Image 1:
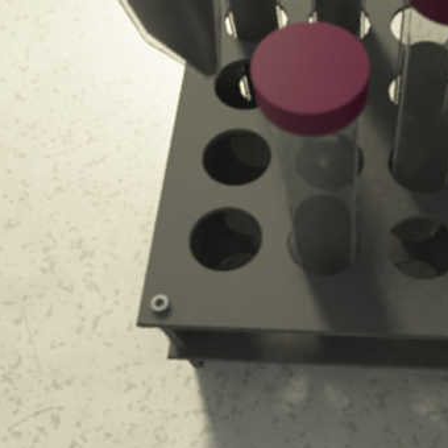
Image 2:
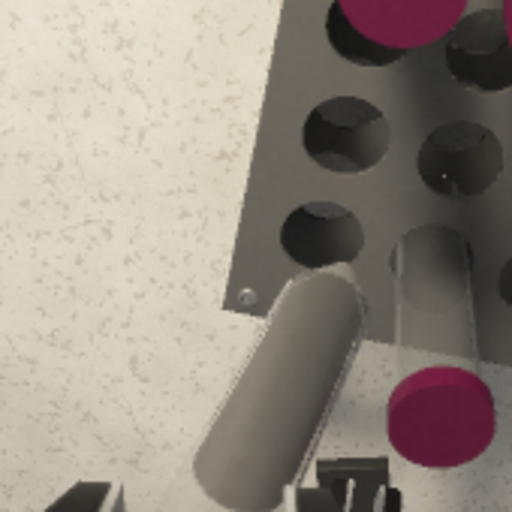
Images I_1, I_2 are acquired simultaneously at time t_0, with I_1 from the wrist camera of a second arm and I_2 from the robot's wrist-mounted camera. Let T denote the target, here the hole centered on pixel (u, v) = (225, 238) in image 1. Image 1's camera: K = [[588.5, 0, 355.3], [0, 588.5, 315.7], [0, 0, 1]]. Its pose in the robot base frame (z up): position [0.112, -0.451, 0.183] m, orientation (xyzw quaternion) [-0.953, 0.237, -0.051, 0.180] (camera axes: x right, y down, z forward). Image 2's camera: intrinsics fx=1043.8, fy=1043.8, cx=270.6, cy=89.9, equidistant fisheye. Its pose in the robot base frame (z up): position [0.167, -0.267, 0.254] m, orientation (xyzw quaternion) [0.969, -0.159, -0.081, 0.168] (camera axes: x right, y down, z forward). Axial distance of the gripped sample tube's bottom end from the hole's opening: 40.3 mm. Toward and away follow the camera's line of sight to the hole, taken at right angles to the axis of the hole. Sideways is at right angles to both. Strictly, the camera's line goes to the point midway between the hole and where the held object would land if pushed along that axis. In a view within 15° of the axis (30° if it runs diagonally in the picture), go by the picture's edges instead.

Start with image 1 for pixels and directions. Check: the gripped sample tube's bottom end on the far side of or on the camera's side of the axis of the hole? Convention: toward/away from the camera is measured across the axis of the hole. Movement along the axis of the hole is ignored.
Far side
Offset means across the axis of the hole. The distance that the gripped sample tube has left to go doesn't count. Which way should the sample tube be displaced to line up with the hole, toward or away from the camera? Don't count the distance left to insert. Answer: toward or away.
toward
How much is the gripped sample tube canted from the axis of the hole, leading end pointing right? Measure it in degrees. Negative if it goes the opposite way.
11
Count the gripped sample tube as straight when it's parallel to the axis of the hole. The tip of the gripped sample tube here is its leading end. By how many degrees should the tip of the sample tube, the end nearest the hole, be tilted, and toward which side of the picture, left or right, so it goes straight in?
11° to the left
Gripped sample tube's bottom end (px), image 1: (211, 72)
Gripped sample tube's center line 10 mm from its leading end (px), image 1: (190, 34)
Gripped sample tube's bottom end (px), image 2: (343, 271)
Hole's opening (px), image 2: (322, 238)
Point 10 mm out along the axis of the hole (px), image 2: (319, 260)
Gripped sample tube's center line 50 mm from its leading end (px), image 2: (261, 436)
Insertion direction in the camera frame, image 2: [0.10, -0.35, 0.93]
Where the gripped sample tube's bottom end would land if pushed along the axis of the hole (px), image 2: (351, 177)
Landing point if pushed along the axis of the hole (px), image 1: (244, 185)
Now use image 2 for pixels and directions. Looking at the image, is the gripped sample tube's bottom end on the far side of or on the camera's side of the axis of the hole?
Camera's side
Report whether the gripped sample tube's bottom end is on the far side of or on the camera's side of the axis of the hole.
Camera's side
